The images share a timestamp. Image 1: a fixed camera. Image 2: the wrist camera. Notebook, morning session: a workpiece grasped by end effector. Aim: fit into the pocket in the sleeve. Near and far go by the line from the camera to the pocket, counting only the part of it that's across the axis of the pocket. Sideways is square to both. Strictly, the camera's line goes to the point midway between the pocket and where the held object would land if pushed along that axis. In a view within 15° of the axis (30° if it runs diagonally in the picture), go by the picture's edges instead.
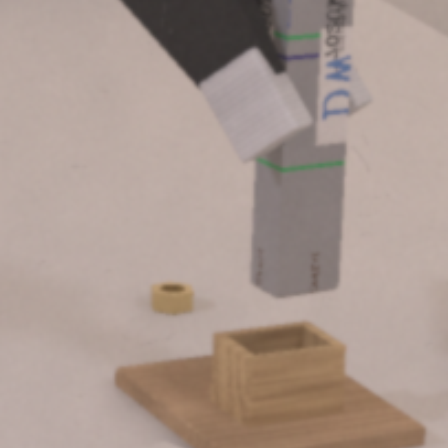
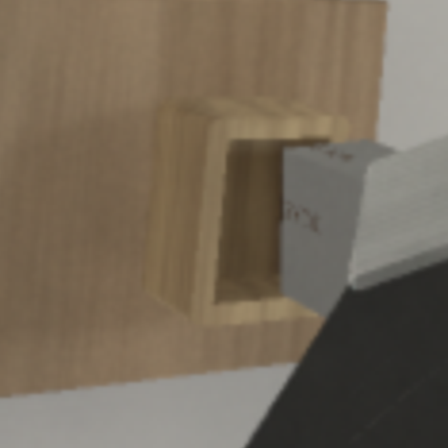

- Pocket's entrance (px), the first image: (279, 340)
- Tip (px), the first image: (294, 288)
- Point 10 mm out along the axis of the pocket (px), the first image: (281, 294)
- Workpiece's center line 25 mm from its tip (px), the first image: (299, 173)
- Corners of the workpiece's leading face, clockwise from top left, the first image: (255, 286), (311, 278), (333, 289), (277, 298)
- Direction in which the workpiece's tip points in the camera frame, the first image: [-0.05, 0.96, 0.29]
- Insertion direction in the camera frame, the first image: [-0.05, 0.96, 0.29]
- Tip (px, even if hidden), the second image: (321, 213)
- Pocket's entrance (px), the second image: (273, 219)
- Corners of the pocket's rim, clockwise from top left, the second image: (228, 140), (331, 137), (317, 295), (213, 304)
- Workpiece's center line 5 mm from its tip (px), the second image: (343, 223)
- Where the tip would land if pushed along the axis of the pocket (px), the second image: (275, 192)
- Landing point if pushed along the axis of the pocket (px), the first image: (292, 338)
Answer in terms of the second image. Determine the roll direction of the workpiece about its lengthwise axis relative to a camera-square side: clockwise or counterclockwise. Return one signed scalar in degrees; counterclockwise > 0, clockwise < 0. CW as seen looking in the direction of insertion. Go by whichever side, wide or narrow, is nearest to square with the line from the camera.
28
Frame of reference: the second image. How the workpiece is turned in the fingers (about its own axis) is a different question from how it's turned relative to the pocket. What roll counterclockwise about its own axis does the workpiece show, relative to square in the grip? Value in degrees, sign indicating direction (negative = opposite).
-27
